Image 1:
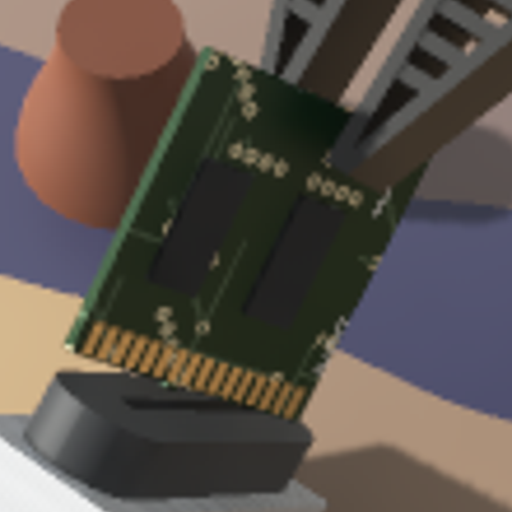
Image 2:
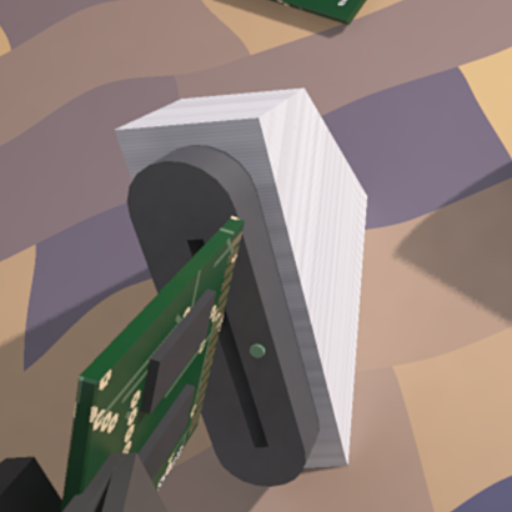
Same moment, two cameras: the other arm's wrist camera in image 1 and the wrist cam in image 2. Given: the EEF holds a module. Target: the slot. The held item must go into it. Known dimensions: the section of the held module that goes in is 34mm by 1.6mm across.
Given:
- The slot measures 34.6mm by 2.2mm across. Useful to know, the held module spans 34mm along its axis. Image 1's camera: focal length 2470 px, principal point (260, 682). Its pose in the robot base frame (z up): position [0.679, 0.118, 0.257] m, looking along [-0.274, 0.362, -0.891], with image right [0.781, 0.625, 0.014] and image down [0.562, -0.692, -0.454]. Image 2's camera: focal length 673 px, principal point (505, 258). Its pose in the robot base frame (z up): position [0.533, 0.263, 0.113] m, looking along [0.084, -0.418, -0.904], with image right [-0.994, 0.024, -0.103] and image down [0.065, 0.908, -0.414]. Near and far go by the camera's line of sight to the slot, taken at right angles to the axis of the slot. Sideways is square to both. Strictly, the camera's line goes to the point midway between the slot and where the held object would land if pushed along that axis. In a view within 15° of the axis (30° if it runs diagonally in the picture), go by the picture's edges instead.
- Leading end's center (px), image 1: (184, 386)
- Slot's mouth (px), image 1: (195, 405)
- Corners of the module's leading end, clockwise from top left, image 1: (62, 347), (289, 417), (297, 423), (69, 353)
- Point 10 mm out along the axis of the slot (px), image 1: (239, 327)
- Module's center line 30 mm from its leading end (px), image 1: (308, 134)
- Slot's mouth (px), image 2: (231, 351)
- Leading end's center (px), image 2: (214, 328)
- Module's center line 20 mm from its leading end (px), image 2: (143, 425)
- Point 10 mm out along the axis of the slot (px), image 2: (198, 395)
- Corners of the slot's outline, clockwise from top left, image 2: (186, 239), (203, 238), (268, 447), (254, 447)
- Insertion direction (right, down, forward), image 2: [0.05, -0.43, 0.90]
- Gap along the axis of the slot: 2.3 mm
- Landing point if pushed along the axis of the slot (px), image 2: (221, 319)
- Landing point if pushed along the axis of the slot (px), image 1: (174, 404)
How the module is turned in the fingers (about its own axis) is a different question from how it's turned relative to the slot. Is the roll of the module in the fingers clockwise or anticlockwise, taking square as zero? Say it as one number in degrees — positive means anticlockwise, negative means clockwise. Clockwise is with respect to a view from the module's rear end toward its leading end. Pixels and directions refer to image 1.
-26
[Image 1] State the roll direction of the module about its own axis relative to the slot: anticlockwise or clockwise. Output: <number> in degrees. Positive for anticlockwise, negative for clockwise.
-26
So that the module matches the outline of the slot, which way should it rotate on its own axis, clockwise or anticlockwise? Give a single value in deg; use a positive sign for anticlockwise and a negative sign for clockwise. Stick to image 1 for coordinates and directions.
26
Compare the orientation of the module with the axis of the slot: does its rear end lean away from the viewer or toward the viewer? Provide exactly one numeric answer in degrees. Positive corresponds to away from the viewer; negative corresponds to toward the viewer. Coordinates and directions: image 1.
1
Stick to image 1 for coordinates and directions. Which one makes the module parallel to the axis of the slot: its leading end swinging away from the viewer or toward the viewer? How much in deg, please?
Away, 1°
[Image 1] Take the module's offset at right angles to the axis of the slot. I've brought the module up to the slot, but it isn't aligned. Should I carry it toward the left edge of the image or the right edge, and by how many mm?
The right edge, 2.0 mm
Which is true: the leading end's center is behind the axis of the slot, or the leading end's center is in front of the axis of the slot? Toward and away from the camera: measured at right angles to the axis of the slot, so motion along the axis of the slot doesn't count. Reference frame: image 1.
In front
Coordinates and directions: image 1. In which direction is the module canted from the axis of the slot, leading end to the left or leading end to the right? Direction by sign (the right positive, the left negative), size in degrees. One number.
3
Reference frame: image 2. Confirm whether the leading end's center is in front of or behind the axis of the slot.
In front
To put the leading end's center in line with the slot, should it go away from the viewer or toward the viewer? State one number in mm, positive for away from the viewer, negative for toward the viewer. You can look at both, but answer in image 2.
3.7
